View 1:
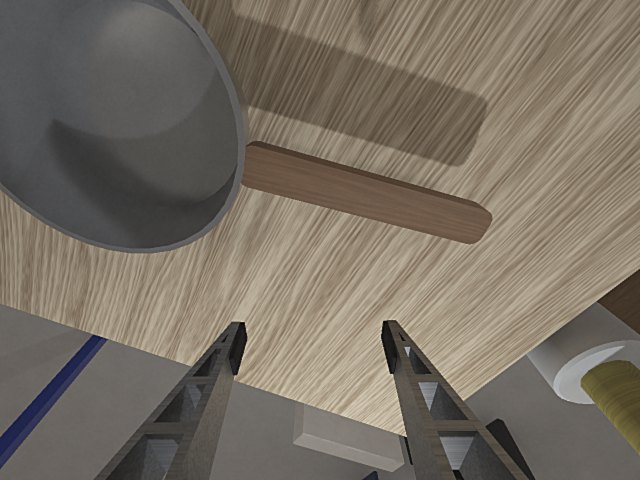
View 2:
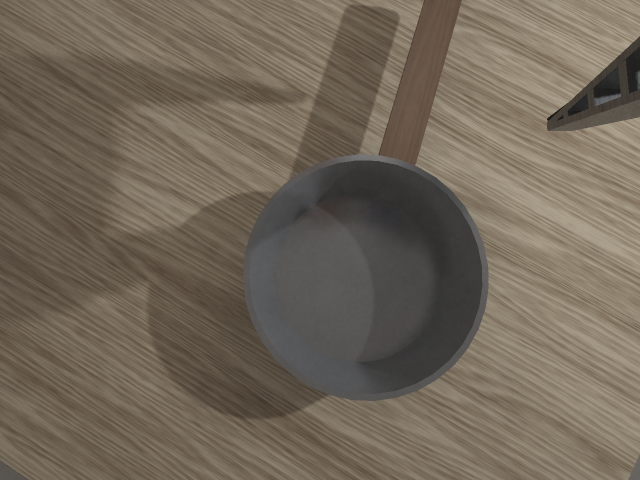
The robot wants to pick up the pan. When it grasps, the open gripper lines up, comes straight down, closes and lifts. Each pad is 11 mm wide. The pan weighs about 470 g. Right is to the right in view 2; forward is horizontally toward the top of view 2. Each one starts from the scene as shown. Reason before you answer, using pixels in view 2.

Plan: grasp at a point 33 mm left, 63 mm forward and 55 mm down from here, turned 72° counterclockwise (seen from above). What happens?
Open fingertips: [392, 4] and [485, 33]
Their height above the table: 38 mm
Way in: clear.
The fingers overlap it by 5 mm from their tips.
Width at the pads: 21 mm
Once gripped, the pads press on it head-on.
Weight: about 470 g
Center of mass: [364, 257], 158 mm horizontally from the middle of where it's gripped
That's more twist than the pads can resist.
Answer: It swings in the fingers, since they grip too far from its center of mass.

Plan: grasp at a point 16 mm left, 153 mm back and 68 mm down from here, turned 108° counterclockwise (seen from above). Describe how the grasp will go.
Open fingertips: [426, 382] and [525, 350]
Their height above the table: 26 mm
Way in: a finger hits the pan at [424, 386].
Answer: A finger hits the pan on the way in.
